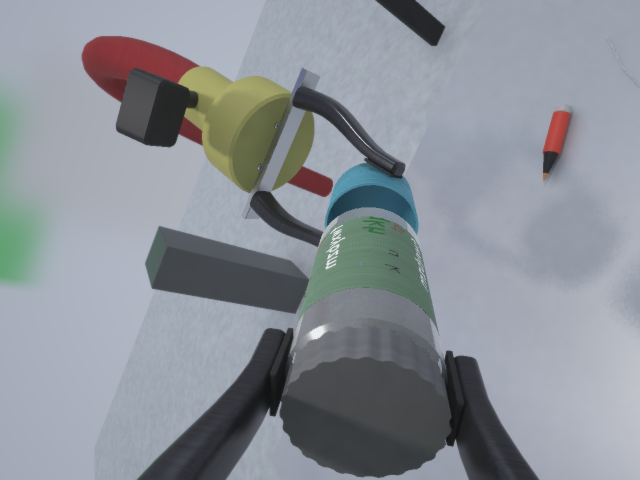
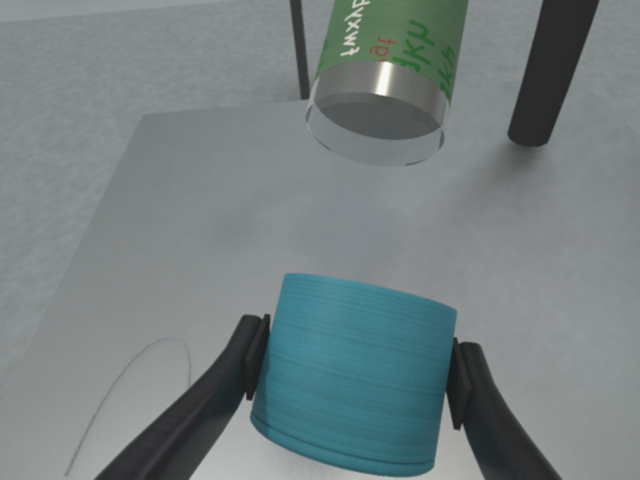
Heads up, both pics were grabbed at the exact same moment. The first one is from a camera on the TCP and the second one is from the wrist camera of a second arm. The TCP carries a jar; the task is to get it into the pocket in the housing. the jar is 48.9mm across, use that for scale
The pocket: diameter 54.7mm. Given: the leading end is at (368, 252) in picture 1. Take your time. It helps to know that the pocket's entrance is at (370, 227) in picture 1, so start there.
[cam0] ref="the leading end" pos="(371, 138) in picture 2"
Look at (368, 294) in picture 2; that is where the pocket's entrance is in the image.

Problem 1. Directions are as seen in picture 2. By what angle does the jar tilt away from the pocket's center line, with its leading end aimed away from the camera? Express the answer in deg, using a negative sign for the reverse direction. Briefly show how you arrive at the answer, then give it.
Leading end at (371, 138)
50 mm back along its center line: (397, 19)
If it were straight, that would be at (397, 19)
The difference has a component of 0.0 px away from the camera
At about 2.01 px/mm, that's 0.0 / 2.01 = 0.0 mm
Its back end leans asin(0.0 / 50) = 0° that way
Answer: 0

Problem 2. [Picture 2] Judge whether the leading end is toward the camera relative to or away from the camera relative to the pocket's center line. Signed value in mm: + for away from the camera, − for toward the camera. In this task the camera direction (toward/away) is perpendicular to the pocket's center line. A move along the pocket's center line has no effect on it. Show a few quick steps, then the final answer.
Picture 2: leading end at (371, 138), pocket at (368, 294)
Picture 1: leading end at (368, 252), pocket at (370, 227)
Let g be the gap along the axis, d the offset away from picture 2's camera, and s the offset to the right in picture 2
s ≈ -9.6 mm
In picture 2 it looks 53.4 mm out along the axis: 1.0 g - 0.1 d = 53.4
In picture 1 it looks -0.7 mm across the axis (right is positive): 0.9 d - 0.43 s = -0.7
Solving: g = 52.9 mm, d = -5.4 mm
Answer: -5.4

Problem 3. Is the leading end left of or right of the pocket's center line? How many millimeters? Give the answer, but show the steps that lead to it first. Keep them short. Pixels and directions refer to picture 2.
Leading end at (371, 138), pocket at (368, 294)
Gap along the axis ≈ 53.1 mm
Pushed straight in, it lands at (339, 286)
Its miss has a component of 29.3 px left
Scale that way ≈ 3.06 px/mm
Offset = 29.3 / 3.06 = 9.6 mm
Answer: 9.6 mm left
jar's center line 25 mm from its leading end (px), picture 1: (367, 279)
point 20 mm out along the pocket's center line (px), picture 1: (370, 242)
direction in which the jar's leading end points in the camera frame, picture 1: [0.11, -0.44, 0.89]
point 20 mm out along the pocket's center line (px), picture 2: (379, 237)
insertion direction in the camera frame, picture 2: [-0.22, 0.95, -0.21]
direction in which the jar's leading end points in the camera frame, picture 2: [-0.22, 0.95, -0.21]
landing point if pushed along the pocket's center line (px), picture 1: (370, 210)
